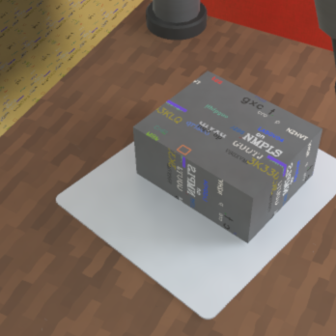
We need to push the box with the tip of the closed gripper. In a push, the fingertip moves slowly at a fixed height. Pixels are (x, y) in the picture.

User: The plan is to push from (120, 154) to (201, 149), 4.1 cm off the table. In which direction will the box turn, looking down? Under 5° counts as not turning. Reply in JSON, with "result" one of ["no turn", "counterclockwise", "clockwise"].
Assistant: {"result": "clockwise"}
